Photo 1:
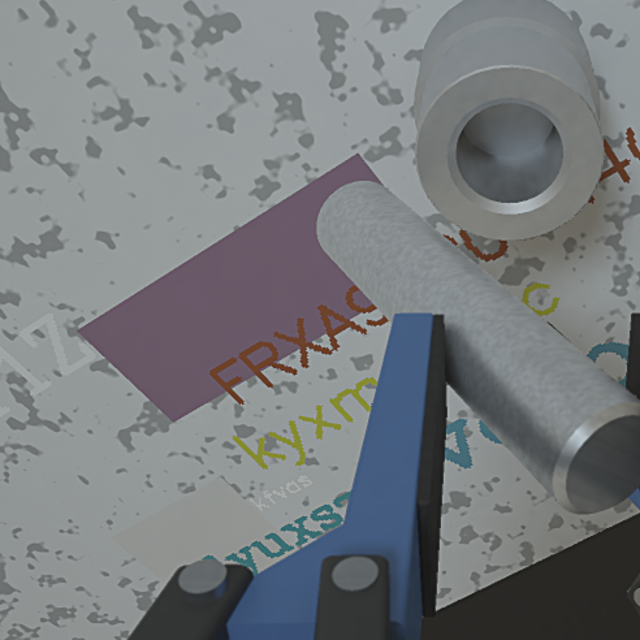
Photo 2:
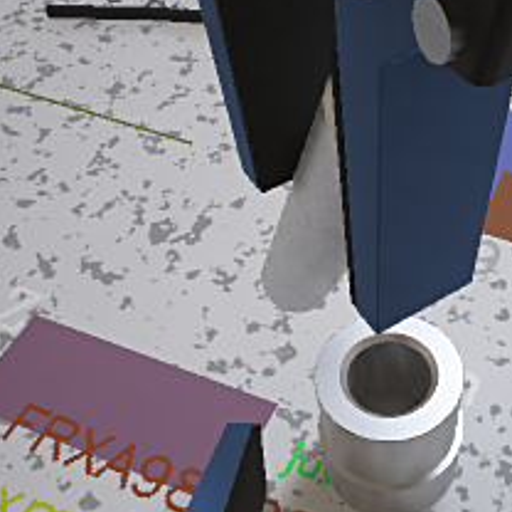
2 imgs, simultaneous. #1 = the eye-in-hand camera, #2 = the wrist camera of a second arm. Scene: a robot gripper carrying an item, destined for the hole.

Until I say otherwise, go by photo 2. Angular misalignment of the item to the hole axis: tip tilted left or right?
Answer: Left
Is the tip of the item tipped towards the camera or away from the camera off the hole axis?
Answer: Away
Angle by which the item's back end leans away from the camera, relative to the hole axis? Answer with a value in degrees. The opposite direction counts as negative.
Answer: -26
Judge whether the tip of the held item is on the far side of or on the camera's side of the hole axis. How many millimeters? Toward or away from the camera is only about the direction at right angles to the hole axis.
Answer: Far side, 23.9 mm
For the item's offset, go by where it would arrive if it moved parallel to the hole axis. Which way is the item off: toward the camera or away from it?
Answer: Away from the camera, 23.9 mm.
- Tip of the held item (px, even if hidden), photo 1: (356, 220)
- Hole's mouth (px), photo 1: (509, 157)
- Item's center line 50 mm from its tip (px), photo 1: (477, 335)
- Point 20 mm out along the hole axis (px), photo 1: (511, 199)
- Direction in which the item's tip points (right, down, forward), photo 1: [-0.52, -0.42, 0.74]
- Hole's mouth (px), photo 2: (389, 373)
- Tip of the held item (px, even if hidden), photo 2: (295, 280)
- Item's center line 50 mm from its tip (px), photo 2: (334, 210)
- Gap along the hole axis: 12.4 mm
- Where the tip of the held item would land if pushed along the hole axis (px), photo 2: (301, 309)
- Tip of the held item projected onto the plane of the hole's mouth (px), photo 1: (363, 193)
